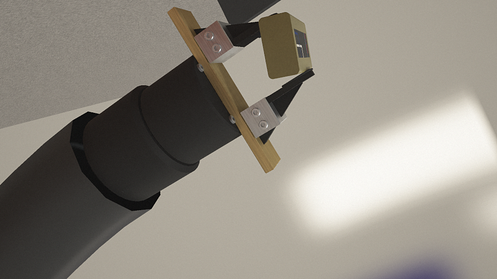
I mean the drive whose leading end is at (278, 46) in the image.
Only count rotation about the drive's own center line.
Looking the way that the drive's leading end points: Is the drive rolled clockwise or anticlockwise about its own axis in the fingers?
anticlockwise
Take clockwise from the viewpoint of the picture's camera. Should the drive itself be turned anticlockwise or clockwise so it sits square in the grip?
anticlockwise
